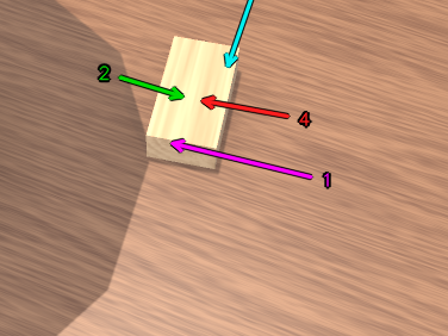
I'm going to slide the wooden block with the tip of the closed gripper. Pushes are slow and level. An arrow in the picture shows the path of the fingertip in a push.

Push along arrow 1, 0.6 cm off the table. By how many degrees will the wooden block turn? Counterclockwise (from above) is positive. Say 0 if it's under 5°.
-34

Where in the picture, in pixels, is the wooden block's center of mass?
[194, 100]

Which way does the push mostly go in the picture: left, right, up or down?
left
